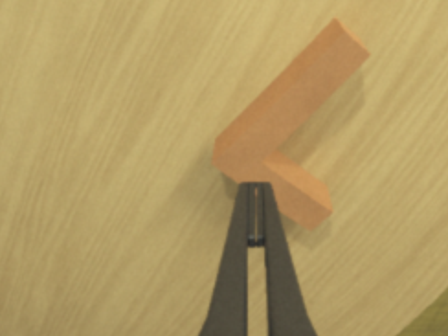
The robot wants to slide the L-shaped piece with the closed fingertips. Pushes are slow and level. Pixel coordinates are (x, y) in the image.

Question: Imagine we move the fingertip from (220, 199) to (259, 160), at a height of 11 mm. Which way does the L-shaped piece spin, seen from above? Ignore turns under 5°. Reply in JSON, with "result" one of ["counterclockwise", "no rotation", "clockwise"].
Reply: {"result": "no rotation"}
